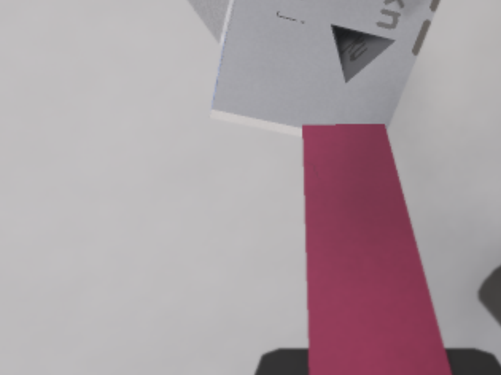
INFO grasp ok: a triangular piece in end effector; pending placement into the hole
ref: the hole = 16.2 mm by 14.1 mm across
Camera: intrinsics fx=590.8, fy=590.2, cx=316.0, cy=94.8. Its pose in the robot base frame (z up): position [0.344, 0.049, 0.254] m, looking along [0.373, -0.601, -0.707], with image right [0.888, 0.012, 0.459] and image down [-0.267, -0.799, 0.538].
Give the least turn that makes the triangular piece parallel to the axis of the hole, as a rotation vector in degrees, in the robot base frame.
[1, 1, 0]
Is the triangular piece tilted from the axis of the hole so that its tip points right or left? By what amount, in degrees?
Right, 1 deg
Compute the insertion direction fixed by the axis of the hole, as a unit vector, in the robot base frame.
[0.41, -0.13, -0.91]
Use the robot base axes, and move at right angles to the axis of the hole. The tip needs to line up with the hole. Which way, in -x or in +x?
+x
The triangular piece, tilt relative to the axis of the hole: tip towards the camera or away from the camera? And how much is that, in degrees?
Away, 2 deg
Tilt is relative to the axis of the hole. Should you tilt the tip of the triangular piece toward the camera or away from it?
toward
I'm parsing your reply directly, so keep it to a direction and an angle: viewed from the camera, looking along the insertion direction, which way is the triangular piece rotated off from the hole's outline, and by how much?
counterclockwise 15°
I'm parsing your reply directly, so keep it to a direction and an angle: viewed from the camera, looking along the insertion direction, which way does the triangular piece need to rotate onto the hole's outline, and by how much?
clockwise 15°
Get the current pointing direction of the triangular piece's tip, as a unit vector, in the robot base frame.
[0.42, -0.15, -0.89]
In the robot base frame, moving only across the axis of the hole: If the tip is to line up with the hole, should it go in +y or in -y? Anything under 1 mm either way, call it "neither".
+y
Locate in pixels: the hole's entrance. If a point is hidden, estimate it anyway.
(357, 49)
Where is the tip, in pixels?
(342, 144)
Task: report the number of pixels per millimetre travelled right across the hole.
4.2
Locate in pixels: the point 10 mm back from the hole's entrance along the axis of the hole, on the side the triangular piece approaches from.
(362, 69)
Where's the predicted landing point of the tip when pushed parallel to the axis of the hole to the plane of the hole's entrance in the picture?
(327, 55)
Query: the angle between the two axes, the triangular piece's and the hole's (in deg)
2 deg
